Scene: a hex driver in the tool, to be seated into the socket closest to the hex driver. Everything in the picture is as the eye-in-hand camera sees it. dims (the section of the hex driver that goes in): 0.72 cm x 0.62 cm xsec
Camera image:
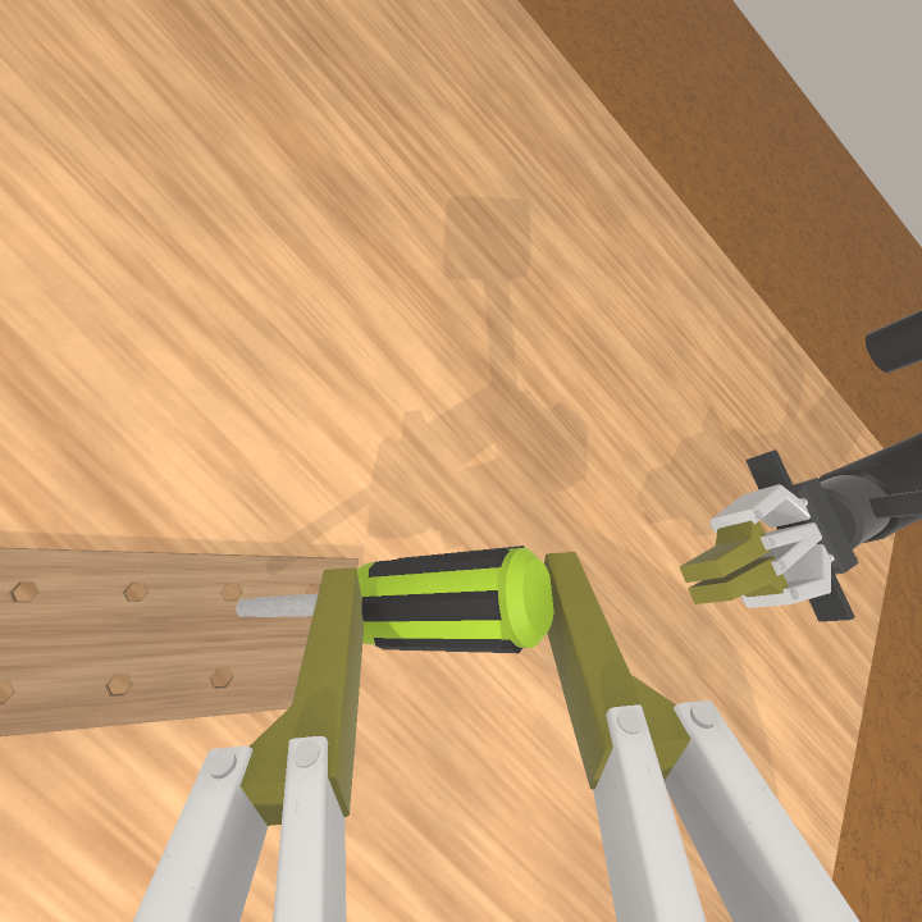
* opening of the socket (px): (231, 591)
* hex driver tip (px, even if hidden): (243, 607)
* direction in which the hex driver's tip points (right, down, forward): [-0.84, 0.18, 0.51]
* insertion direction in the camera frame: [-0.43, 0.29, 0.85]

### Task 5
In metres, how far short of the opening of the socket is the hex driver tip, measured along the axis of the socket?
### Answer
Hard to tell from nearly end-on: probably 0.0010 to 0.0250 m. A side view would help.
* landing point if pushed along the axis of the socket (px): (240, 609)
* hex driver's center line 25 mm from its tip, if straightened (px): (246, 605)

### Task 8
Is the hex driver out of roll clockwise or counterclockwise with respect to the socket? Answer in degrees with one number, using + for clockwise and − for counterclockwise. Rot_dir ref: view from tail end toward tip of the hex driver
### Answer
-3

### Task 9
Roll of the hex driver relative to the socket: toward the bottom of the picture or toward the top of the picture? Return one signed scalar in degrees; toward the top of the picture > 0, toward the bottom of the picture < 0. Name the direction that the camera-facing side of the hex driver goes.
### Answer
-3

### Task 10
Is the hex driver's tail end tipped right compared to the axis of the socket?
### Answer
yes

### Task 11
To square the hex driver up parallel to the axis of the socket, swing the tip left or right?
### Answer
right

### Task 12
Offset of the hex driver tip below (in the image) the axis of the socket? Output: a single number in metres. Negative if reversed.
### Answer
+0.0069

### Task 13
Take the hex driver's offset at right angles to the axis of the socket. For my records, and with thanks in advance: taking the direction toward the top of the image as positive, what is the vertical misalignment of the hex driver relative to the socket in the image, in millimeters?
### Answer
-6.9 mm
